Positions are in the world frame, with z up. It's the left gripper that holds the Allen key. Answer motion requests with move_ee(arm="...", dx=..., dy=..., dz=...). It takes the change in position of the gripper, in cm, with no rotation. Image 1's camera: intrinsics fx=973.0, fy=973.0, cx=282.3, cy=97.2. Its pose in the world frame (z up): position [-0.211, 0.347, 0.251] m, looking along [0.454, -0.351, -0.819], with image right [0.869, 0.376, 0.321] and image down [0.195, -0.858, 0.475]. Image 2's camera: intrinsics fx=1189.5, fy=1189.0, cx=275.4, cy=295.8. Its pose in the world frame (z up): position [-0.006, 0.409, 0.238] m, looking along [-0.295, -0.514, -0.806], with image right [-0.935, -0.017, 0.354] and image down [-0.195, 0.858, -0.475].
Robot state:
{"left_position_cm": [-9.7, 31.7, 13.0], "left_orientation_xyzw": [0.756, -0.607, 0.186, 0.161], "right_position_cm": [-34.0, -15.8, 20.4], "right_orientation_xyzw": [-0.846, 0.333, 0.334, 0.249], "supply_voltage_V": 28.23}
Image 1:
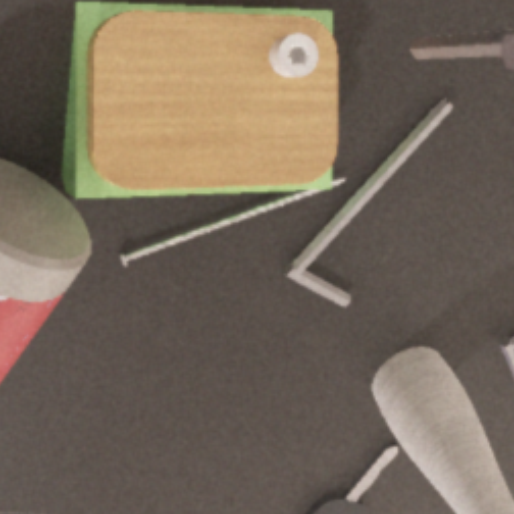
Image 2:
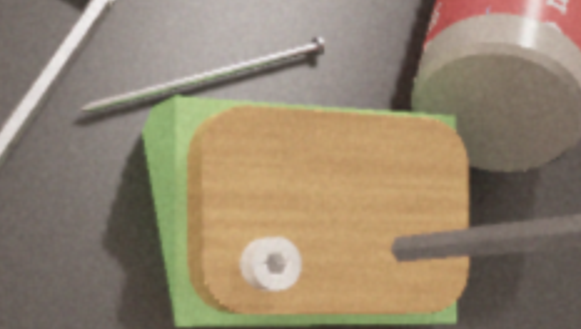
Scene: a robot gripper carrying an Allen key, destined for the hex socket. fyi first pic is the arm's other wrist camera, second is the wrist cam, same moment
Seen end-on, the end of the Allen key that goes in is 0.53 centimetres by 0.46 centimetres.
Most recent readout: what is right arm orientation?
[-0.846, 0.333, 0.334, 0.249]
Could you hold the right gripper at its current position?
move_ee(arm="right", dx=0.0, dy=0.0, dz=0.0)
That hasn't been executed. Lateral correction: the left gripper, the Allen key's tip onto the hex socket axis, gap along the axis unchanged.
move_ee(arm="left", dx=-0.3, dy=0.0, dz=0.0)
